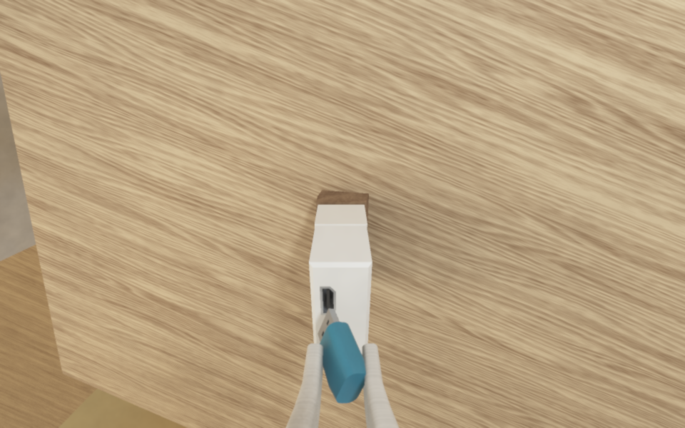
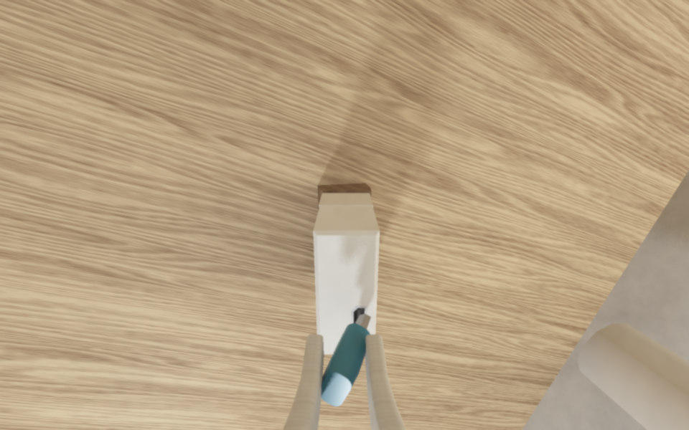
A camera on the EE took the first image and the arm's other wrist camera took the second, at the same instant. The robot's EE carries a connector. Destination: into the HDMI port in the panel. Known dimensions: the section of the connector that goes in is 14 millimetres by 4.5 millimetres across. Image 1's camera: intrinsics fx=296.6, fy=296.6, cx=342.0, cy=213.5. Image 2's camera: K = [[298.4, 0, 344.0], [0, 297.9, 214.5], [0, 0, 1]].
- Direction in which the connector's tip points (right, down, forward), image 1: [-0.30, -0.41, 0.86]
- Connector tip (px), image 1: [327, 321]
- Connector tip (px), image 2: [360, 325]
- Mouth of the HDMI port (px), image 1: [328, 300]
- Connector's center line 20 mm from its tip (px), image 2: [345, 361]
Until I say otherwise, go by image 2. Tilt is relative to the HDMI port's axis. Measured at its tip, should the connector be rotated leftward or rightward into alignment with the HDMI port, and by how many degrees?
Leftward, 17.7°
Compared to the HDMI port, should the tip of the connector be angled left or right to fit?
Left.
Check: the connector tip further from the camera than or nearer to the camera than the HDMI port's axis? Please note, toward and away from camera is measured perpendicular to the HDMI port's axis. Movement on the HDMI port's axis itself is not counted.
Nearer
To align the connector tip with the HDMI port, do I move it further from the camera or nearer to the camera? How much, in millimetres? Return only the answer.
4.2 mm further
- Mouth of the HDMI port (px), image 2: [358, 321]
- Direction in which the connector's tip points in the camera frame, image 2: [0.30, -0.31, 0.90]
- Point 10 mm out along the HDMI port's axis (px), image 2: [360, 337]
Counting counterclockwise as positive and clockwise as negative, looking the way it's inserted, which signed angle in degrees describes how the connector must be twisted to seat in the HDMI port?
22.0°
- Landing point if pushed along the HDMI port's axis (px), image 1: [328, 308]
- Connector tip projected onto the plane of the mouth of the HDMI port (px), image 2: [359, 313]
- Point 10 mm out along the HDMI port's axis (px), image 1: [327, 317]
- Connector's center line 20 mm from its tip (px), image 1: [341, 359]
